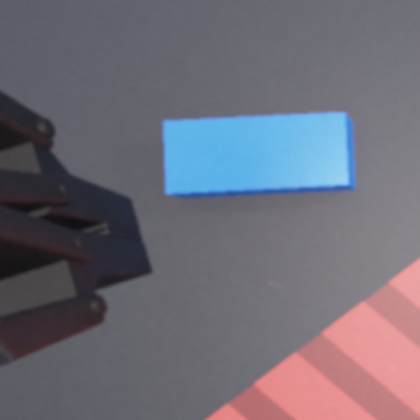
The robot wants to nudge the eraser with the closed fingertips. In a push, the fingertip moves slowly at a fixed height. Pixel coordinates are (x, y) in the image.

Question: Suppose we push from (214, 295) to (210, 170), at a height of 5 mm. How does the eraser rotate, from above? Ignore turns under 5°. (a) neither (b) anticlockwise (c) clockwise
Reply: c
